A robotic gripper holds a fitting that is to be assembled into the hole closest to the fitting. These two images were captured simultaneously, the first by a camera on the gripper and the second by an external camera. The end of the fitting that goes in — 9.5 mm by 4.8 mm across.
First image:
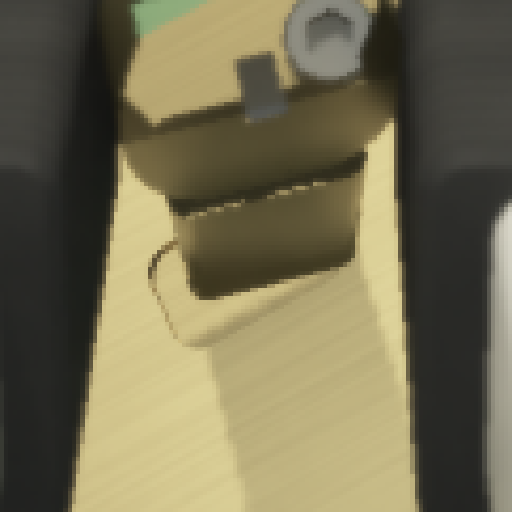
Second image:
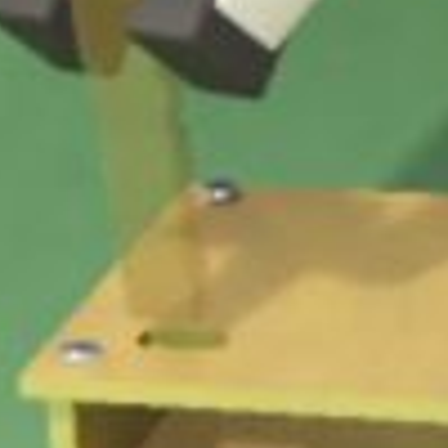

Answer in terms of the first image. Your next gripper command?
Tilt the fitting's rear end 3° to the left and 4° toward the bottom of the picture, pivoting on its tip. Turn it 13° anticlockwise, as seen from its rear end. Shift the fitting 1.4 mm to the left and 0.7 mm toward the bottom of the picture. Then slide it straight in.

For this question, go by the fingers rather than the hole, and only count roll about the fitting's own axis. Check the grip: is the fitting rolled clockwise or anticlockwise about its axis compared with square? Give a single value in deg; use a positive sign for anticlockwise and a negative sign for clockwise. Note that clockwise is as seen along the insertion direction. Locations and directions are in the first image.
14
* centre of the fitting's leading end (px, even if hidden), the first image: (267, 242)
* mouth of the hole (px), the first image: (247, 262)
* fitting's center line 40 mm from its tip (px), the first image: (252, 43)
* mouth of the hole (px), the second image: (184, 339)
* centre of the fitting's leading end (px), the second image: (170, 314)
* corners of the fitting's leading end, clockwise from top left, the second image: (127, 319), (146, 304), (213, 309), (194, 323)
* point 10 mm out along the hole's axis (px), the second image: (180, 258)
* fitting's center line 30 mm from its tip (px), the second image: (134, 67)
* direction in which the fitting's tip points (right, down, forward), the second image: [0.15, 0.90, 0.40]
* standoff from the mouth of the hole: 3.1 mm
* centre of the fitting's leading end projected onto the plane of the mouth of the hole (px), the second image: (171, 339)
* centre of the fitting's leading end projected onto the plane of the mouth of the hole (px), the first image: (271, 248)

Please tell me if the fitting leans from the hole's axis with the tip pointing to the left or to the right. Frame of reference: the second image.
right

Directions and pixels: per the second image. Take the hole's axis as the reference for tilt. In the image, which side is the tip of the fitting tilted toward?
Right
